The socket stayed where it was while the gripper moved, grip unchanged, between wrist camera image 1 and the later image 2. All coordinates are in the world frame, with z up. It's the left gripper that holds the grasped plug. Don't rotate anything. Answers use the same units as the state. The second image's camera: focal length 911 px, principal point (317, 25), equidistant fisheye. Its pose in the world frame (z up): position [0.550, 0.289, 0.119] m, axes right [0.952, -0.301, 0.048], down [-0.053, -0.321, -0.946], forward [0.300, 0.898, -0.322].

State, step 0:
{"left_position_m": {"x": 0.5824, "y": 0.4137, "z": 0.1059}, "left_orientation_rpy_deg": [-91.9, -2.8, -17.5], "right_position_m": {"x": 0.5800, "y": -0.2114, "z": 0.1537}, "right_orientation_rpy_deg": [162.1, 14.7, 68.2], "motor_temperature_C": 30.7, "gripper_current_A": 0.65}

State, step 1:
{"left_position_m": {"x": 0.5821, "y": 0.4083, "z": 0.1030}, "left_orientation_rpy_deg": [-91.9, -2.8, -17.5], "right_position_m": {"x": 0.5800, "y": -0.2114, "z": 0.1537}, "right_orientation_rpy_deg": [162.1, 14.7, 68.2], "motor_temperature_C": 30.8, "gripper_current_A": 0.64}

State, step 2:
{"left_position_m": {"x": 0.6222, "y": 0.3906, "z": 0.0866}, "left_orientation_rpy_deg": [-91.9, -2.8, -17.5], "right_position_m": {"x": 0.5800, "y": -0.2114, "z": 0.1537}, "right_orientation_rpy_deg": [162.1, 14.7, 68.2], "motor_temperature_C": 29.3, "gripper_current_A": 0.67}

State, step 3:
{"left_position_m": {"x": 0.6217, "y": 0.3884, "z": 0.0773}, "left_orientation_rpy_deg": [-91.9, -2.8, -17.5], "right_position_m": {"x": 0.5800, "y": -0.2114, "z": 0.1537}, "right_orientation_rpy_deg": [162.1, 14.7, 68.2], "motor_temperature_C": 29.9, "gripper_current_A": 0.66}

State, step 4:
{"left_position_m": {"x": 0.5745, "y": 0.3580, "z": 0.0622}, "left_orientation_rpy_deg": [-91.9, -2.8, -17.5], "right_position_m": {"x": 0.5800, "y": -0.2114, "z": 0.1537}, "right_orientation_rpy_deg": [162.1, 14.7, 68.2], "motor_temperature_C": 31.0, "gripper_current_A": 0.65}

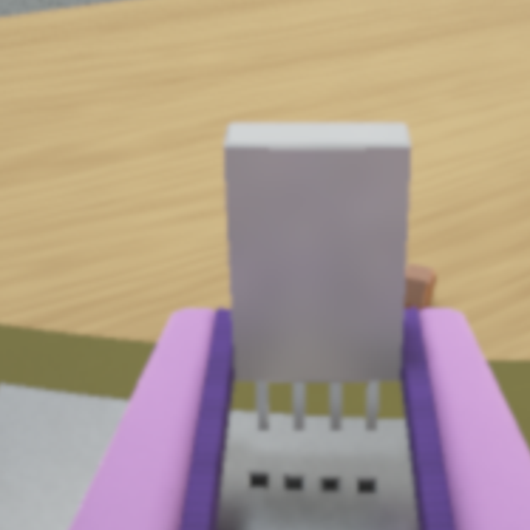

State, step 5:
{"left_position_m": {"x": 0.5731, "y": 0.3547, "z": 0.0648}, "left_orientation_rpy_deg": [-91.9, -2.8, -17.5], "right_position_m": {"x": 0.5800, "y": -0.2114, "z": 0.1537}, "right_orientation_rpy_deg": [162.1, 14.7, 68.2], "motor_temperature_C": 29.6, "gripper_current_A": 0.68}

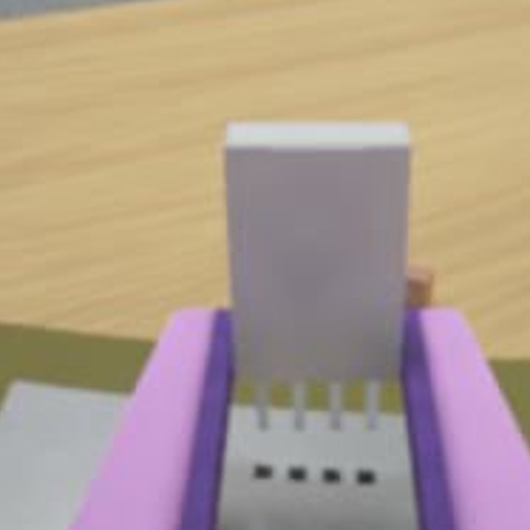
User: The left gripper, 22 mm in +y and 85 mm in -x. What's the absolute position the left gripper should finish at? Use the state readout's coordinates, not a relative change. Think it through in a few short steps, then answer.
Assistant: Now at {"x": 0.5731, "y": 0.3547, "z": 0.0648}
Move by {"x": -0.0850, "y": 0.0220, "z": 0.0000}
x: 0.5731 - 0.0850 = 0.4881
y: 0.3547 + 0.0220 = 0.3767
z: 0.0648 + 0.0000 = 0.0648
Final answer: {"x": 0.4881, "y": 0.3767, "z": 0.0648}
